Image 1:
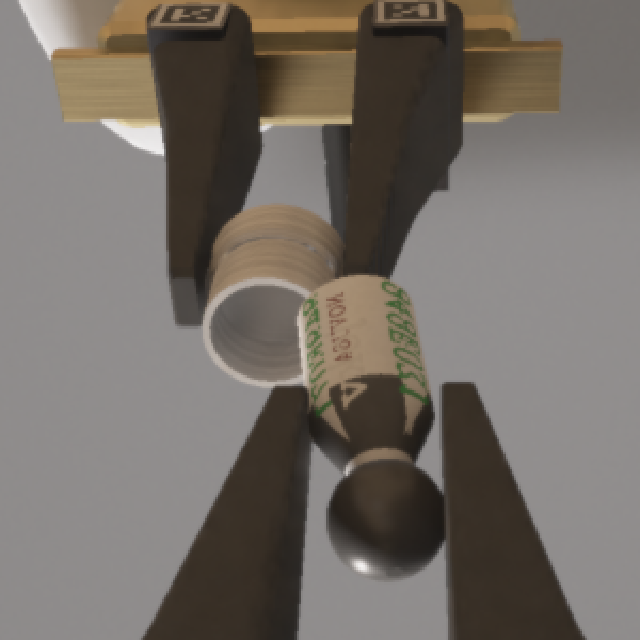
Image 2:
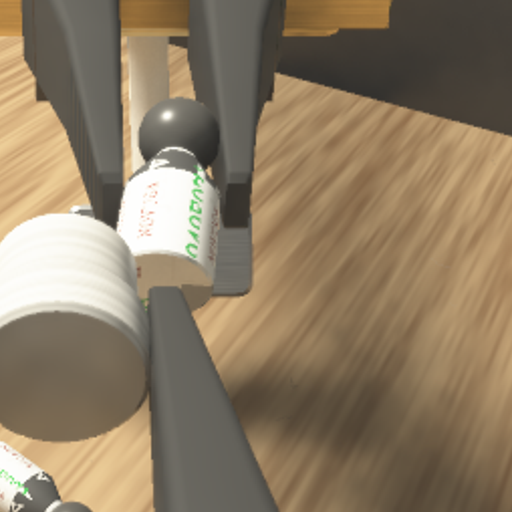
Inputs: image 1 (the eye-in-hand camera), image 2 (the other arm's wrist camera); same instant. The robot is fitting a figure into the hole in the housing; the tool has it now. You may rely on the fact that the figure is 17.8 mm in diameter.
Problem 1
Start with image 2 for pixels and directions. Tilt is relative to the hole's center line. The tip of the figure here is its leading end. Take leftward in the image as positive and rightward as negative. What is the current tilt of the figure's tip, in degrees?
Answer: 7.8°
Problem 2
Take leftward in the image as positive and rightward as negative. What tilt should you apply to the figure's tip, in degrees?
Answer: -7.8°
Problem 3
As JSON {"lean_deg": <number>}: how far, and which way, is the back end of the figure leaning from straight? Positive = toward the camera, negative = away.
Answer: {"lean_deg": 13.8}
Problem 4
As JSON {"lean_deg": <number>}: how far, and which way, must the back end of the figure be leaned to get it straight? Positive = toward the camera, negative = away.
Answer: {"lean_deg": -13.8}
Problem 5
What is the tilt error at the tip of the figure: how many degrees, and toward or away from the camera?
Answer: 13.8° away from the camera
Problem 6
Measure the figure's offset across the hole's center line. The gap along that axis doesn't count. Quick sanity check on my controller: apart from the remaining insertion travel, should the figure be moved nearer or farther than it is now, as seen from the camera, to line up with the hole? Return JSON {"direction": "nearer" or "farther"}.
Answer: {"direction": "nearer"}
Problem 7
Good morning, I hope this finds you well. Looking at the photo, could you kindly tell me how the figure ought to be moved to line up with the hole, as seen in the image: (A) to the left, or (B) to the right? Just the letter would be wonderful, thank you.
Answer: A
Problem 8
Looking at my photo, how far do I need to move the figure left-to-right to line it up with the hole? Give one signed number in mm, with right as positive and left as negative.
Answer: -15 mm
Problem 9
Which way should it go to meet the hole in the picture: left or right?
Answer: Left
